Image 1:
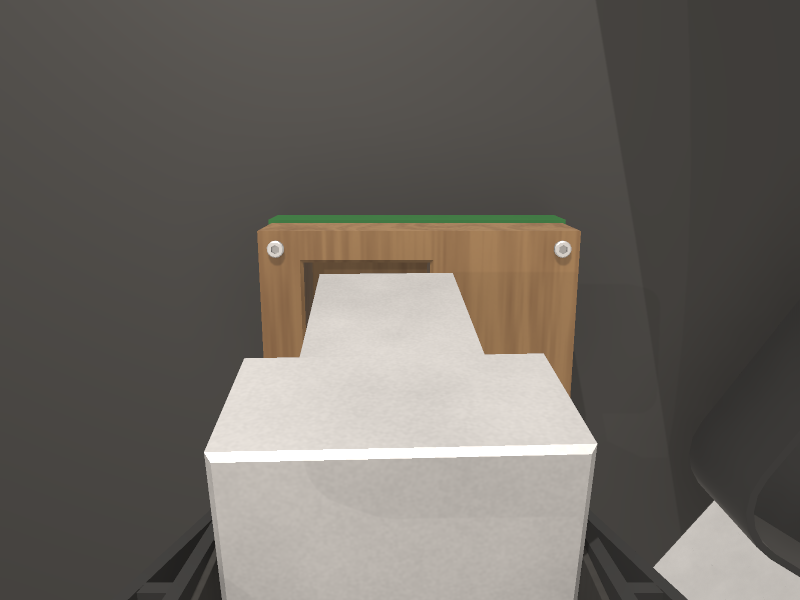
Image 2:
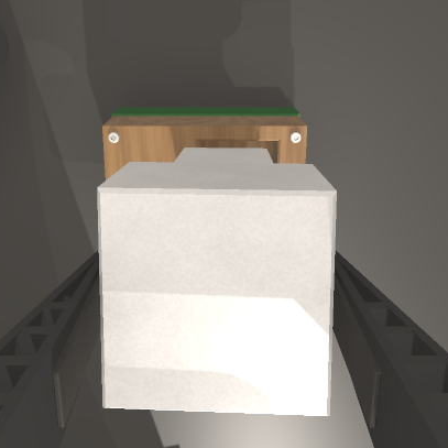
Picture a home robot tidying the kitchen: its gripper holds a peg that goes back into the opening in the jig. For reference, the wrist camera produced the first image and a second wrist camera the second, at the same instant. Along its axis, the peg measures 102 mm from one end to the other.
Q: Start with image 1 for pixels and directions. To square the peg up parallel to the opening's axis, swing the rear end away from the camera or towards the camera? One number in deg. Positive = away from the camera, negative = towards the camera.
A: -6.9
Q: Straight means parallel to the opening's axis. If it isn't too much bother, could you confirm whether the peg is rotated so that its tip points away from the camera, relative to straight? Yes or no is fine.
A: No
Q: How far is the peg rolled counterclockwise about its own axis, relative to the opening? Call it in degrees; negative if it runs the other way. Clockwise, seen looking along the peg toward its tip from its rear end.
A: 0.0
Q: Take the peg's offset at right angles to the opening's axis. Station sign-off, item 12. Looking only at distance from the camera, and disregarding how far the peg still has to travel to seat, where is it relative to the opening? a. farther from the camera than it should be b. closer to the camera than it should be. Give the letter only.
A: b
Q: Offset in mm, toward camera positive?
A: 1 mm
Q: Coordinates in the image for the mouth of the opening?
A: (367, 324)
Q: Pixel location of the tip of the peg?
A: (386, 334)
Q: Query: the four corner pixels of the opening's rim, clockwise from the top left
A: (303, 263), (430, 263), (428, 383), (307, 383)
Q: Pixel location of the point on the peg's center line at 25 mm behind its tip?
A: (389, 372)
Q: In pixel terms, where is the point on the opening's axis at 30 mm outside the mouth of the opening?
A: (361, 353)
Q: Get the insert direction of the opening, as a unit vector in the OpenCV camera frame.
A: [0.00, -0.23, 0.97]
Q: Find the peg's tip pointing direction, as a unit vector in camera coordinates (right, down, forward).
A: [-0.04, -0.35, 0.94]
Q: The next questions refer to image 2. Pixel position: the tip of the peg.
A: (225, 188)
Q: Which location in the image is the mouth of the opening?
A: (237, 179)
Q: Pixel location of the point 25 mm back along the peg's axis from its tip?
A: (223, 204)
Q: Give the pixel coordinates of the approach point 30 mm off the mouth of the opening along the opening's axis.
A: (241, 204)
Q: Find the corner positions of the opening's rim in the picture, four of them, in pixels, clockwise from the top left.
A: (197, 141), (278, 141), (275, 215), (198, 215)
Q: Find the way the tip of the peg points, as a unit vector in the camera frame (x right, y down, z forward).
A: [0.04, -0.09, 0.99]
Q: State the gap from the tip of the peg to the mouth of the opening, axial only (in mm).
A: 11 mm
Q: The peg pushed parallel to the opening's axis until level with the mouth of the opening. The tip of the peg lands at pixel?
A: (224, 179)
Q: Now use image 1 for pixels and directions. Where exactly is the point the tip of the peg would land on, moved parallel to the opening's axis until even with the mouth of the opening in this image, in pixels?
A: (387, 324)
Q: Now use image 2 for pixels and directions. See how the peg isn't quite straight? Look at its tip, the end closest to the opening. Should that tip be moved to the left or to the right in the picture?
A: Left
